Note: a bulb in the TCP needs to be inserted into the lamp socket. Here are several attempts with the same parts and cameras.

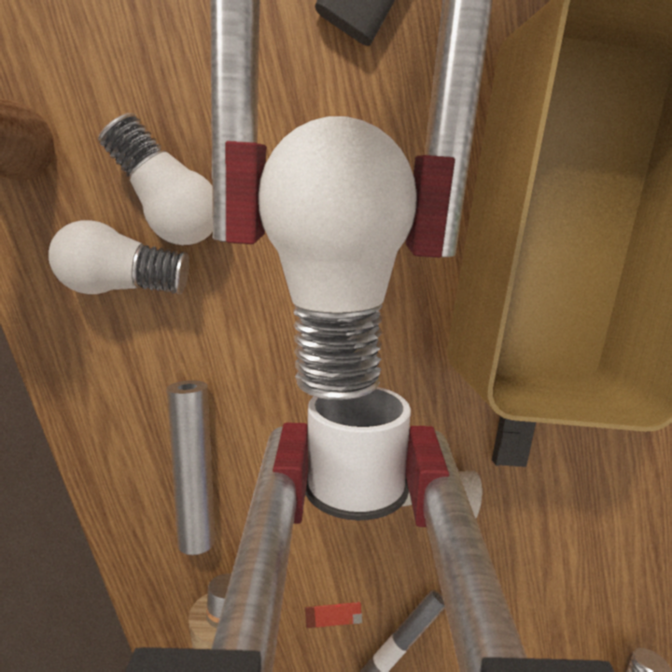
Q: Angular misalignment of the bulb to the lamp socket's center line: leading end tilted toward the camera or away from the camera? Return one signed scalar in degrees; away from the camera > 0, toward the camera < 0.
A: 0.0
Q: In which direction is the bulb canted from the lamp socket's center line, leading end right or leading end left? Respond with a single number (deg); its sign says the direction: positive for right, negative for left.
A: +1.3
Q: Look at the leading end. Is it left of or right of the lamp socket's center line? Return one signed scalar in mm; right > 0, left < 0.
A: -6.6
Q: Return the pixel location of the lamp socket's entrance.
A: [359, 405]
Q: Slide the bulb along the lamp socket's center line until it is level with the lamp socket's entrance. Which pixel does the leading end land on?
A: [337, 405]
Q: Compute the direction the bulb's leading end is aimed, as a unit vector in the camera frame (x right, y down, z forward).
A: [0.01, 0.95, 0.32]

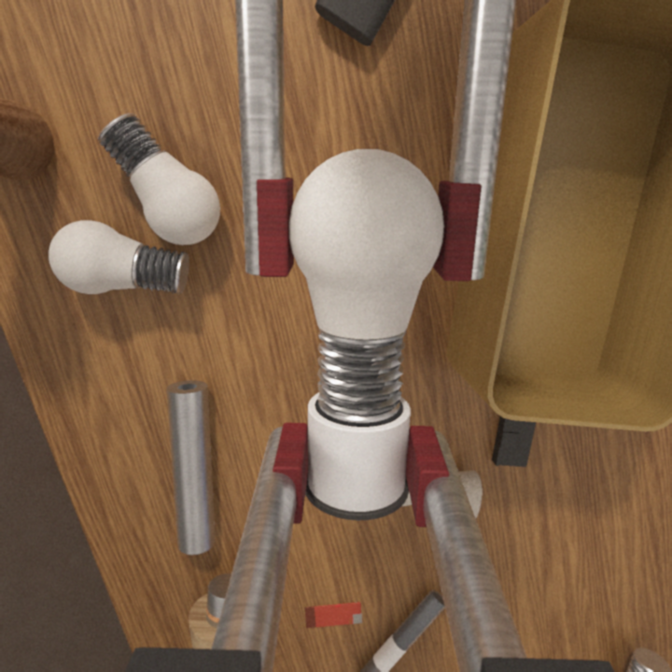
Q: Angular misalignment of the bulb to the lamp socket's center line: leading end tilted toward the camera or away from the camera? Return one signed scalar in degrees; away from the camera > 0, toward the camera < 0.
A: -0.1
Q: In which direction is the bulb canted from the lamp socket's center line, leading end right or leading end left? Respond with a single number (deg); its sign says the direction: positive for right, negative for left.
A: 0.0
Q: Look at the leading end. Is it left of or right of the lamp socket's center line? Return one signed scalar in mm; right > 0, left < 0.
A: 0.0
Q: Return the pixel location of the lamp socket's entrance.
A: [359, 405]
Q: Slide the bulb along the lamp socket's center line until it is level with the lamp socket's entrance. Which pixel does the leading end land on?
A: [359, 405]
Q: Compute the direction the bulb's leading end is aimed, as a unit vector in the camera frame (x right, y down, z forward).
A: [-0.02, 0.95, 0.32]

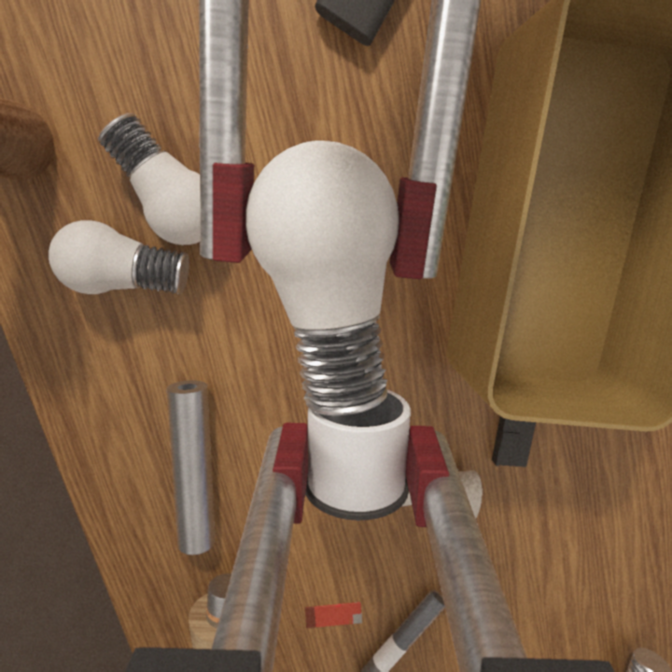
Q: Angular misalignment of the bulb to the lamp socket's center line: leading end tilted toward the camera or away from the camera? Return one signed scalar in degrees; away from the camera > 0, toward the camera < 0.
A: -3.1
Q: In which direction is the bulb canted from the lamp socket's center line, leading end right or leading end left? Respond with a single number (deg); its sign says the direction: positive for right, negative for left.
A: +8.8
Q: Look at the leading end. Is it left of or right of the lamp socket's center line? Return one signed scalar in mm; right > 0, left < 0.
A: -3.8
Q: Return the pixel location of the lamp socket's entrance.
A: [359, 405]
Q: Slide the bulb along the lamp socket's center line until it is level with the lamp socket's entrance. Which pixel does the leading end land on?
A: [346, 406]
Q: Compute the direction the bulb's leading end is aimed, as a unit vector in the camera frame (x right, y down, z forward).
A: [0.13, 0.96, 0.26]

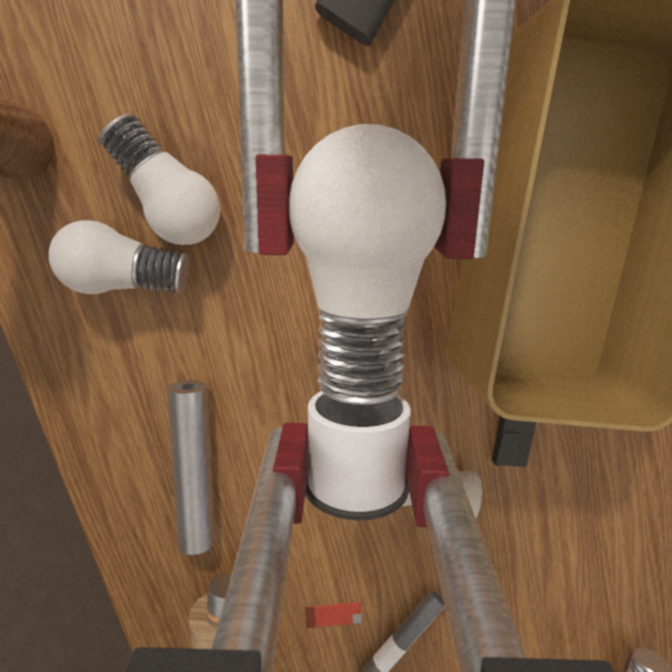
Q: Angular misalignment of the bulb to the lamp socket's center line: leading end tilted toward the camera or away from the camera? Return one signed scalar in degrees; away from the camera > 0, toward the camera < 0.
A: 0.0
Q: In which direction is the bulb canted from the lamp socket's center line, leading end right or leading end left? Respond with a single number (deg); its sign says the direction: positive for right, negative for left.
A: 0.0
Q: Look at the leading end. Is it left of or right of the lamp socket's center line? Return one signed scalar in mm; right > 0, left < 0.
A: 0.0
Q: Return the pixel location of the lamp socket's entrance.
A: [359, 405]
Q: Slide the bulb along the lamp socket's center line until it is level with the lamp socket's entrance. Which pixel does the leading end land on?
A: [359, 405]
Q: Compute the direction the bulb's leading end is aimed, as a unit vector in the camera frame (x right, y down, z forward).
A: [-0.02, 0.95, 0.32]

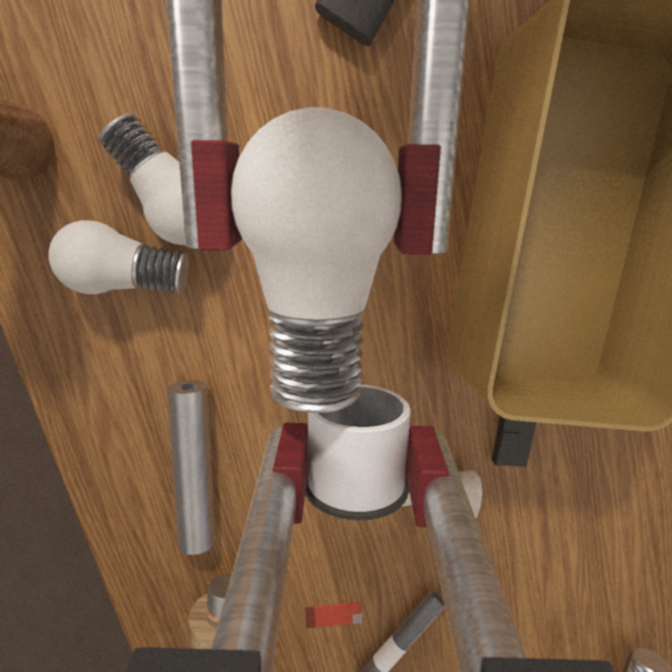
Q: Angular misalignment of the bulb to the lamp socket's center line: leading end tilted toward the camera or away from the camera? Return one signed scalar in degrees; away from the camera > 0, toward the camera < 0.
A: 0.0
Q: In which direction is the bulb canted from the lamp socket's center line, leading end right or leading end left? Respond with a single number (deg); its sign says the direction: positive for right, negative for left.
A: 0.0
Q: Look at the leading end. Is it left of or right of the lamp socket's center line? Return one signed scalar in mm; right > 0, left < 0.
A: -12.9
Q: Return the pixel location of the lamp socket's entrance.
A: [359, 405]
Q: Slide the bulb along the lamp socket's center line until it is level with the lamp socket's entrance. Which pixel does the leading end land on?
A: [315, 420]
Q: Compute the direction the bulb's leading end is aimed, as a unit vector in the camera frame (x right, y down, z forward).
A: [-0.02, 0.95, 0.32]

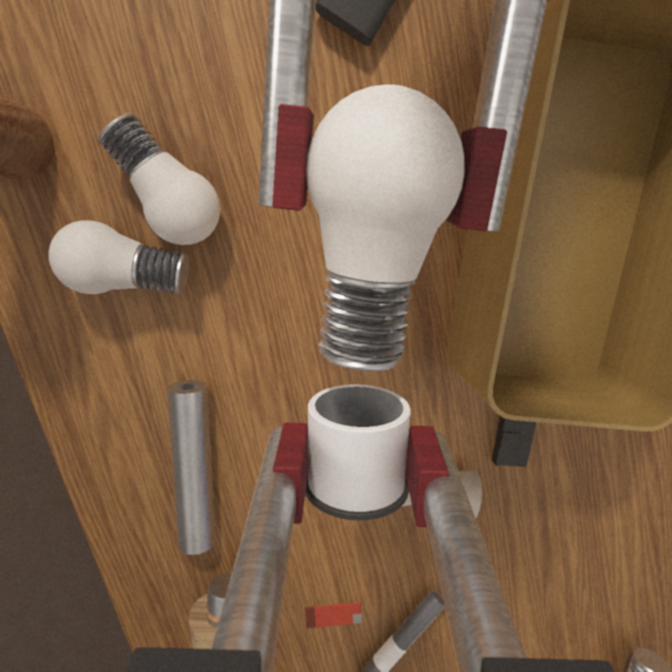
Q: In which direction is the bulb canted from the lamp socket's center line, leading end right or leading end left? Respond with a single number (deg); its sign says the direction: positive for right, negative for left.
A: -5.0
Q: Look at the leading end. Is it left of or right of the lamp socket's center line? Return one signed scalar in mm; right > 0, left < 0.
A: -0.3
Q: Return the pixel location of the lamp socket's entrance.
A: [359, 405]
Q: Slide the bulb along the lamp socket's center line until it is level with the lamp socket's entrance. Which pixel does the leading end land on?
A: [358, 401]
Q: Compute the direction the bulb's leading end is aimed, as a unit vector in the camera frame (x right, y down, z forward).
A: [-0.11, 0.94, 0.32]
